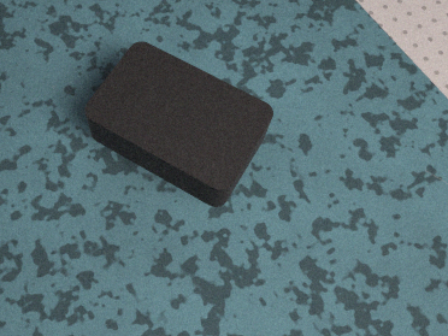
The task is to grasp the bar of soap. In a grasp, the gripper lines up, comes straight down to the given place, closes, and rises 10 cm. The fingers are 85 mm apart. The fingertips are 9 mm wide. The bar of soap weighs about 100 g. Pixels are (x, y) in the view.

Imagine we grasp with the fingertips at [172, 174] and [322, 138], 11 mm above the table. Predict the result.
A finger hits the bar of soap on the way in.
